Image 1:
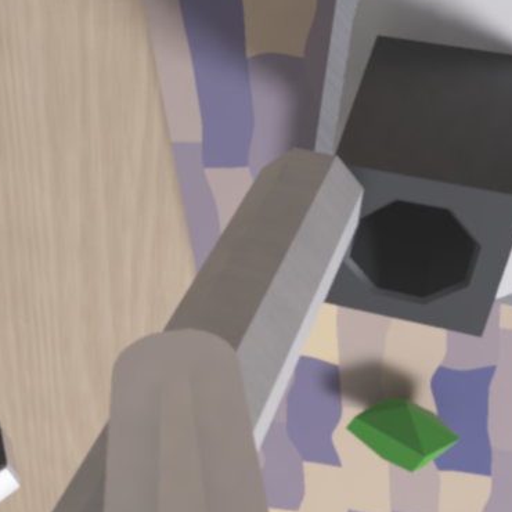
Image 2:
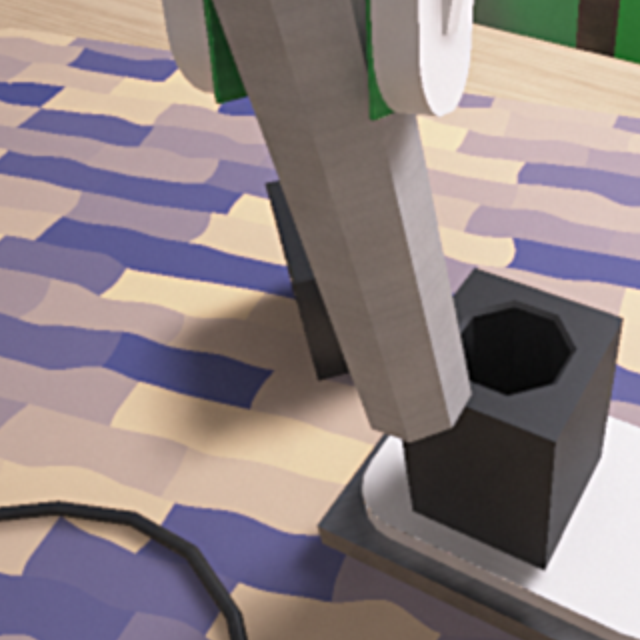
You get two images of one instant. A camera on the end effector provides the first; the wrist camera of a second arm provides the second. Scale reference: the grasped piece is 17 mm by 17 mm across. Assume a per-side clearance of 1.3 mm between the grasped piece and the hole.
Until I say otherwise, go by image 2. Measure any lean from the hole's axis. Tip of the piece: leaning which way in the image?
Right
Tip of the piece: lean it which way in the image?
Left
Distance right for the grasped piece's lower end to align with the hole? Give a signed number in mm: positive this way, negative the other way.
16.6
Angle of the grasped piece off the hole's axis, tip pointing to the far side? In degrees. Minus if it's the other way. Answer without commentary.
1
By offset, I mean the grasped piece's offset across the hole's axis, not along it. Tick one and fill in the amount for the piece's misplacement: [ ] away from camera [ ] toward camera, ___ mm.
Toward camera, 11.0 mm
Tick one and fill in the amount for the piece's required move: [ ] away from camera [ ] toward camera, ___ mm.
Away from camera, 11.0 mm
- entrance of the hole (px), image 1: (409, 253)
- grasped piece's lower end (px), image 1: (309, 196)
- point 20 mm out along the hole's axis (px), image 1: (391, 332)
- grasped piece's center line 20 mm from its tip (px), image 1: (274, 263)
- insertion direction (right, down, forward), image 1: [0.35, -0.67, 0.66]
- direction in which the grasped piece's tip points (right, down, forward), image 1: [0.41, -0.61, 0.68]
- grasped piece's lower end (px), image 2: (415, 395)
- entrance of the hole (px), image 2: (511, 346)
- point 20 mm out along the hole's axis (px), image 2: (512, 260)
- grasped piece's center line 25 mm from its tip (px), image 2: (385, 288)
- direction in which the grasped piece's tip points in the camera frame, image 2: [0.09, 0.65, 0.75]
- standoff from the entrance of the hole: 1.3 mm
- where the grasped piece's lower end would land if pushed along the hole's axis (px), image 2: (416, 400)
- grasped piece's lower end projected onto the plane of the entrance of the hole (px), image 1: (311, 191)
